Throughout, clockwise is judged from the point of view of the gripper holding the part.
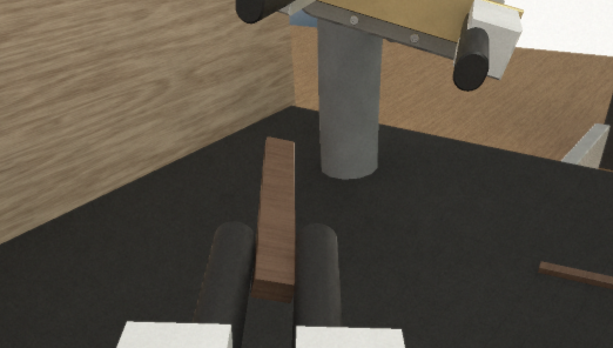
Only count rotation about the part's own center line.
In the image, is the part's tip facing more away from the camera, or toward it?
away
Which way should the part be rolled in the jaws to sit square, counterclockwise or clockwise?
counterclockwise
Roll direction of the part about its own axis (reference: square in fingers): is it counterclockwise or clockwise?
clockwise
